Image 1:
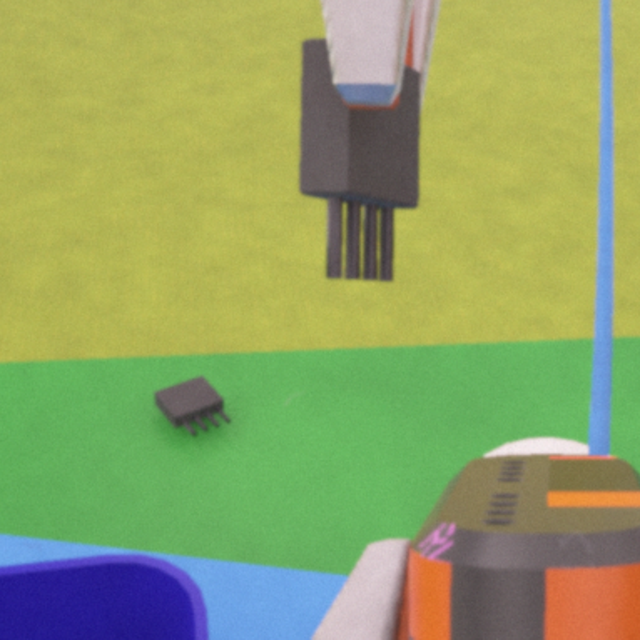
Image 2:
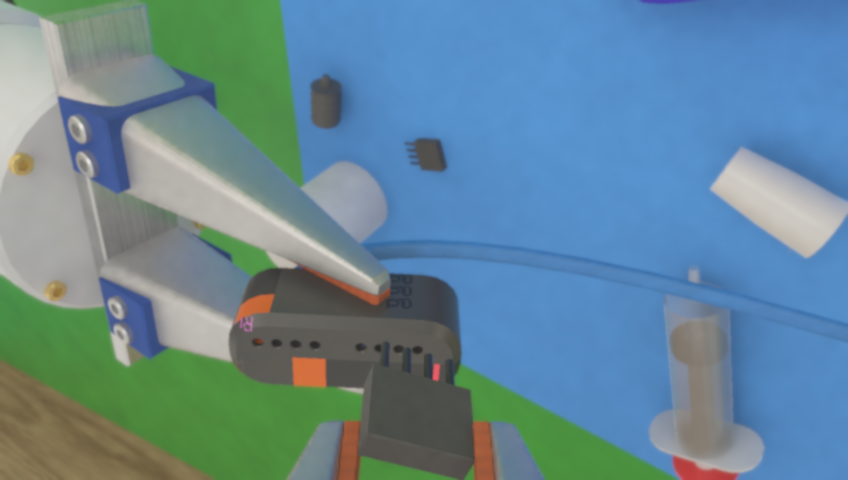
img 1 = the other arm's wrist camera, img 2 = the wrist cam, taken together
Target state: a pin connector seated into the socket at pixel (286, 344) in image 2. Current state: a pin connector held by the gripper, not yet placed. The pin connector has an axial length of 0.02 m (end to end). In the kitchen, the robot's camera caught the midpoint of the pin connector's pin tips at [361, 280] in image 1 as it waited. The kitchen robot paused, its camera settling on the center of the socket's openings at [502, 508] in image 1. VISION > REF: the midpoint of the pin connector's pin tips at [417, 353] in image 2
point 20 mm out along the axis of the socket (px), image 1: [505, 220]
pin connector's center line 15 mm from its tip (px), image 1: [364, 114]
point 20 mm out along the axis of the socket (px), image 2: [265, 427]
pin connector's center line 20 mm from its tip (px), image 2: [416, 456]
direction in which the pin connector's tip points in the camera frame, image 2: [0.00, -0.54, 0.84]
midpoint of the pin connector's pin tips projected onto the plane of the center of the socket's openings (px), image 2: [418, 290]
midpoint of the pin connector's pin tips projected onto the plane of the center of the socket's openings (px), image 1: [358, 463]
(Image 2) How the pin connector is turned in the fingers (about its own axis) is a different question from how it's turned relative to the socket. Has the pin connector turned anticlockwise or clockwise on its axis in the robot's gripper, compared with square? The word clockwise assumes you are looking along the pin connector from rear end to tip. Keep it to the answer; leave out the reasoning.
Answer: clockwise
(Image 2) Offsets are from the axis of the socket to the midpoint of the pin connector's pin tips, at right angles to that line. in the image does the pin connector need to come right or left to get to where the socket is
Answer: left
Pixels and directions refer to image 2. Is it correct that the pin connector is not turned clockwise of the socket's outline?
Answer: No
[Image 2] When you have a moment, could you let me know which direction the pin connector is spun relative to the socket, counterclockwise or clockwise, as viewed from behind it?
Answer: Clockwise
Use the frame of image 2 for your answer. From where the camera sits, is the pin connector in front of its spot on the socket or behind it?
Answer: in front
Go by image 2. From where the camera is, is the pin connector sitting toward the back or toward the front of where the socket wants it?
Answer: front
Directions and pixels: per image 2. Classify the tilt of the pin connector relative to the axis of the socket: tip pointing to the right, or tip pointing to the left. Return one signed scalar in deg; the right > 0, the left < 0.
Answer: 0
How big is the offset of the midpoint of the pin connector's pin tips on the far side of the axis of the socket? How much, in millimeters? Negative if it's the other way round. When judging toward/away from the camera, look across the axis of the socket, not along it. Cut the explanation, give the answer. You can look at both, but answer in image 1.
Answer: 25
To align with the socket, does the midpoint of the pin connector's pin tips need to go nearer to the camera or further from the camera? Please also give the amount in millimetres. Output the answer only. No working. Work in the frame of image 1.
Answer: nearer, 25 mm
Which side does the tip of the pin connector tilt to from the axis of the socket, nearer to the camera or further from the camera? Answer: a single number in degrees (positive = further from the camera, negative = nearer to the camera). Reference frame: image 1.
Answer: 0
